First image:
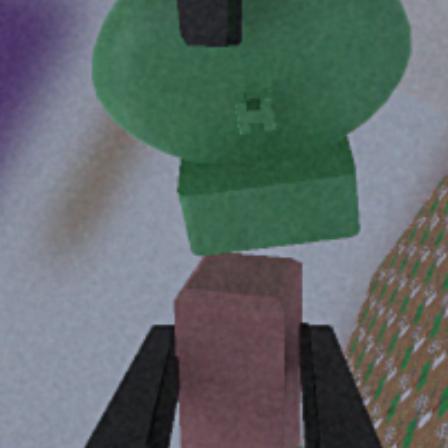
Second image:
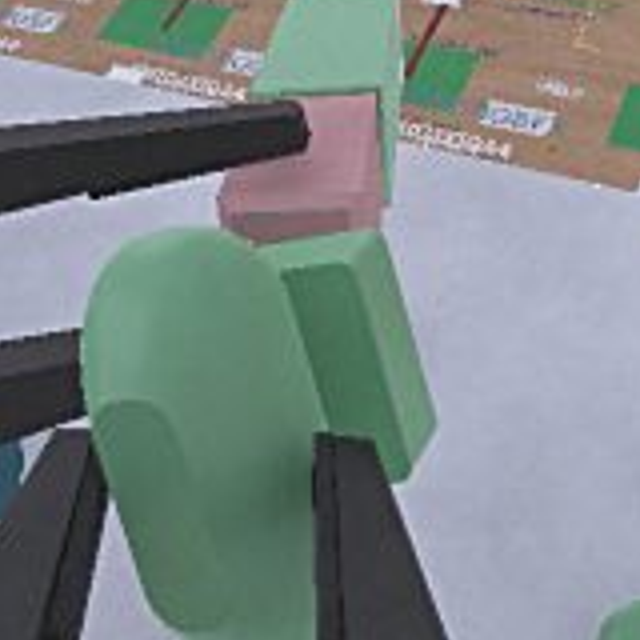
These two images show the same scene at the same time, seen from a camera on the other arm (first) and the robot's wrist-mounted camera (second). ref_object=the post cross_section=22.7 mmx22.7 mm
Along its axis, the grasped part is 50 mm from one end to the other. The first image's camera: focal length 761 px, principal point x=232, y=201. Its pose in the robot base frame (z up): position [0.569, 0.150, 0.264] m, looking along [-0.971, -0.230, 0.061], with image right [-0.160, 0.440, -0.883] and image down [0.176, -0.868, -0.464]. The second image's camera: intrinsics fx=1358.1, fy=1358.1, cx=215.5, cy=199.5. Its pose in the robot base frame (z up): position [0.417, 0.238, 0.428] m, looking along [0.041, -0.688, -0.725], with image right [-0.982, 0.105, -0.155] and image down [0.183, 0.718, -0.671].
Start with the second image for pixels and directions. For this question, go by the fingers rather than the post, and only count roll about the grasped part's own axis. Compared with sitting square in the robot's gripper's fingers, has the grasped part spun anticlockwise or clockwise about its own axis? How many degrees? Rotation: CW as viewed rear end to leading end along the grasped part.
anticlockwise, 19°
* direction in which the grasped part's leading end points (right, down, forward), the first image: [0.15, 0.82, 0.55]
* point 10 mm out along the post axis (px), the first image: x=240, y=228
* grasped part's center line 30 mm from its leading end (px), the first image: x=251, y=65
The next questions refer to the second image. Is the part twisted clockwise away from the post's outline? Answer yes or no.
No
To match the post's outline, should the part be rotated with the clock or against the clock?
with
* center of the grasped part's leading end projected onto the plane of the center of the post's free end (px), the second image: x=318, y=298
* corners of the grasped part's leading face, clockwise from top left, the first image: x=196, y=169, x=341, y=149, x=362, y=237, x=190, y=258
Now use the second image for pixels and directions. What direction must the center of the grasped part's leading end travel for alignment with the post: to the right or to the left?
left
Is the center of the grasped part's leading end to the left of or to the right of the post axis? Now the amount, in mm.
right, 4.9 mm
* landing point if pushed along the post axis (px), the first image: x=271, y=268
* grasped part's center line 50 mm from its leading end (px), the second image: x=162, y=517
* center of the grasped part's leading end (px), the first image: x=271, y=200
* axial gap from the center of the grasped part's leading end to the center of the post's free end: 15.4 mm
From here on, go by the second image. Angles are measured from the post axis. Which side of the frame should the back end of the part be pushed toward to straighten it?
Right
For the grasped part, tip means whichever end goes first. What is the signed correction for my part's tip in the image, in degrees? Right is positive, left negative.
-15°
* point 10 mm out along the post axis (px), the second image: x=286, y=294
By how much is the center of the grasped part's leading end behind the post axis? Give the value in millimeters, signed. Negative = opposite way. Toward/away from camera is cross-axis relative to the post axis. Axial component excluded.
4.6
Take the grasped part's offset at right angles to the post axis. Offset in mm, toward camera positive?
-4.6 mm
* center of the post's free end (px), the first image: x=241, y=272
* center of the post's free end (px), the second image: x=293, y=265
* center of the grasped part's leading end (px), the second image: x=310, y=345
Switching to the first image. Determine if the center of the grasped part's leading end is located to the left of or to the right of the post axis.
right
